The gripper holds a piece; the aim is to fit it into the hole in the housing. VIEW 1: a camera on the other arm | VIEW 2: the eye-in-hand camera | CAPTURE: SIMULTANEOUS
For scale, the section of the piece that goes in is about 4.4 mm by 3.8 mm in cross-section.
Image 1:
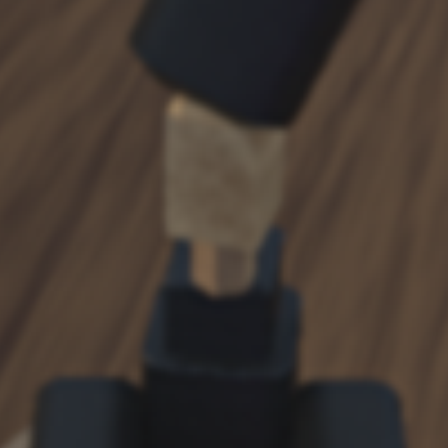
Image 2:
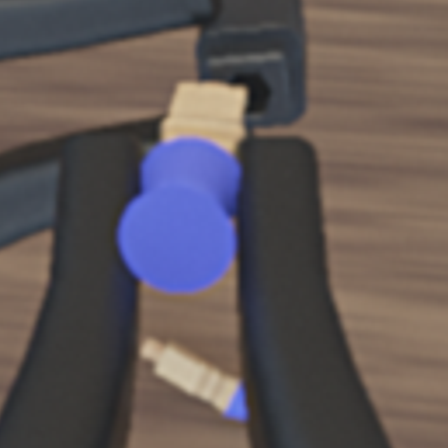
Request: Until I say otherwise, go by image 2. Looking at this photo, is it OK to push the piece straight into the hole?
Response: No. Roll the piece 10° counterclockwise, as seen from its rear end. Move the piece 3 mm right and 1 mm towards the camera. Then slide it straight in.
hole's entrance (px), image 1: (224, 251)
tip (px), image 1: (223, 277)
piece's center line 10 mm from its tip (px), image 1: (226, 153)
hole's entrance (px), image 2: (248, 94)
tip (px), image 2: (214, 101)
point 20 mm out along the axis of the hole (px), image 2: (241, 158)
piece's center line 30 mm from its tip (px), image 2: (185, 208)
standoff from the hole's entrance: 0 mm
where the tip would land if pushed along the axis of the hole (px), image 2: (214, 100)
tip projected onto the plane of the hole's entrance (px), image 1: (223, 280)
